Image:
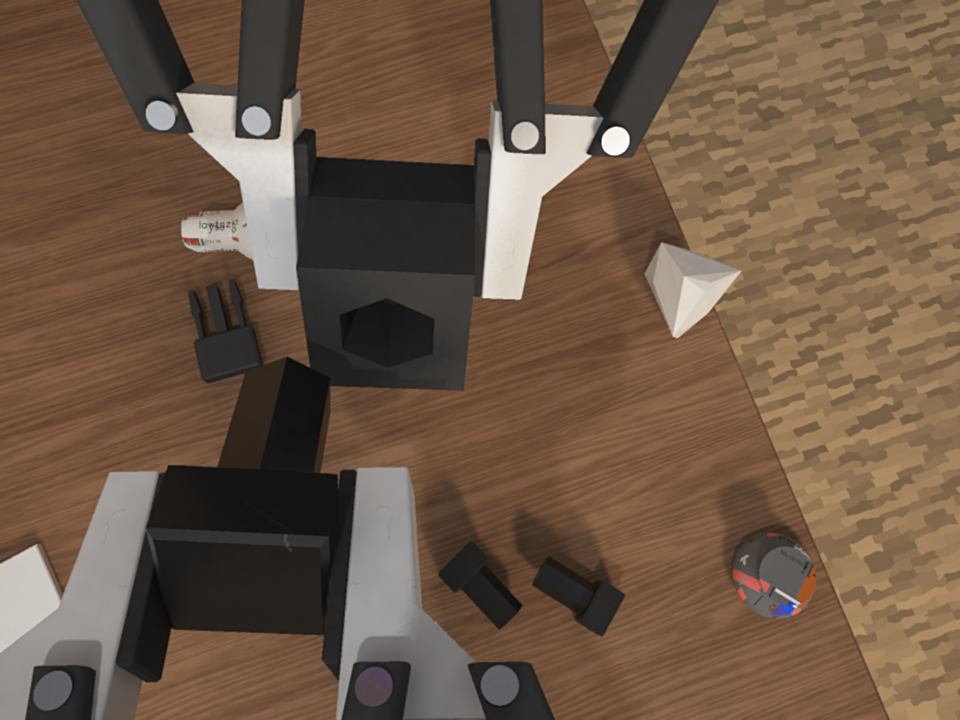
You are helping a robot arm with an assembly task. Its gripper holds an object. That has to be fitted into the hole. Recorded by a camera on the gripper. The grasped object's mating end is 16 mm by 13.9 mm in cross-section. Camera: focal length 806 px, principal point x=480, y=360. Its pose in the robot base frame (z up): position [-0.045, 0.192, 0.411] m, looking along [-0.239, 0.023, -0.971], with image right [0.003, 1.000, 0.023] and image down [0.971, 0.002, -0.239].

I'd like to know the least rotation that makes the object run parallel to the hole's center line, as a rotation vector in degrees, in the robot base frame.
[0, 11, 0]
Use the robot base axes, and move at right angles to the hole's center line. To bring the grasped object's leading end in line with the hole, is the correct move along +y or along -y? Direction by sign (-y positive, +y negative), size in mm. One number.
-16.3
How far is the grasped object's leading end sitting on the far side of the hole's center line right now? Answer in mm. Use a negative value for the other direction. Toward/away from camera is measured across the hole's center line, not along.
6.7
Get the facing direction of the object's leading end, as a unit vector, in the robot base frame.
[-0.81, -0.01, -0.59]
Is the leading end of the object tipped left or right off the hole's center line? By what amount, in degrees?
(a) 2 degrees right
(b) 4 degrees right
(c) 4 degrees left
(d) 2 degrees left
a
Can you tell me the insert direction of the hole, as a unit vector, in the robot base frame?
[-0.90, 0.00, -0.43]
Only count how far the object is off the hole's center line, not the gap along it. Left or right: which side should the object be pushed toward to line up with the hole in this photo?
right
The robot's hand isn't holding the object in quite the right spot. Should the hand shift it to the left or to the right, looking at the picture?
It should shift it to the right.
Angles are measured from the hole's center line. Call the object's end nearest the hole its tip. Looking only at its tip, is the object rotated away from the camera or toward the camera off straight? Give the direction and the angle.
Away from the camera, 11°
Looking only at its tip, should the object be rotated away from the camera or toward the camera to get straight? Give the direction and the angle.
Toward the camera, 11°
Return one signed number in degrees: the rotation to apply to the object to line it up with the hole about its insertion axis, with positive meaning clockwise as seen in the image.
-2
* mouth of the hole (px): x=387, y=334
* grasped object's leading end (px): x=289, y=392
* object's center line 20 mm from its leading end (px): x=268, y=482
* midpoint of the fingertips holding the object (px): x=266, y=484
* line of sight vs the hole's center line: 49 degrees
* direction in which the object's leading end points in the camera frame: [-0.02, -0.65, 0.76]
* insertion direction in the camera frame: [-0.01, -0.78, 0.63]
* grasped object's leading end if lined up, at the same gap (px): x=384, y=379
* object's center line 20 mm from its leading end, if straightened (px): x=271, y=496
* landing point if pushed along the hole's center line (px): x=296, y=347
